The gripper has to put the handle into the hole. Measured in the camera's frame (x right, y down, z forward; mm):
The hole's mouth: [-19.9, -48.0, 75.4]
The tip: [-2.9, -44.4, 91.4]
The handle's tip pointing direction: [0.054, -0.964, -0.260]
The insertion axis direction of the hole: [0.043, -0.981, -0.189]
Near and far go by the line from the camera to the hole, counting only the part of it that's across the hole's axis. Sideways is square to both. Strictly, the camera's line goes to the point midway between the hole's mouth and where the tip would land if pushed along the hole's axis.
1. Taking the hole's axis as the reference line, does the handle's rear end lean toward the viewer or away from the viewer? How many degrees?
4 degrees away
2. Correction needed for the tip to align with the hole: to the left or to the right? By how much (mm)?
19.2 mm left
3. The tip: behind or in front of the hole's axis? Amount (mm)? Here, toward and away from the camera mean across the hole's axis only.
12.5 mm behind
